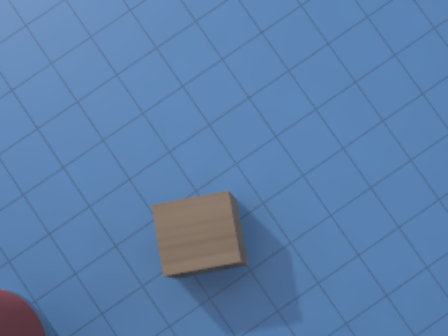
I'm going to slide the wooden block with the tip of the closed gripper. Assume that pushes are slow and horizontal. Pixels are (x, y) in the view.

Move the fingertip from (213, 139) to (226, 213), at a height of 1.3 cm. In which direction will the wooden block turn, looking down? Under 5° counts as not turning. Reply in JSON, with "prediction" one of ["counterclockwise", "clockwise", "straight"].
{"prediction": "clockwise"}

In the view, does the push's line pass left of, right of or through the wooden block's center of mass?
Right of it

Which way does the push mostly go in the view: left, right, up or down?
down
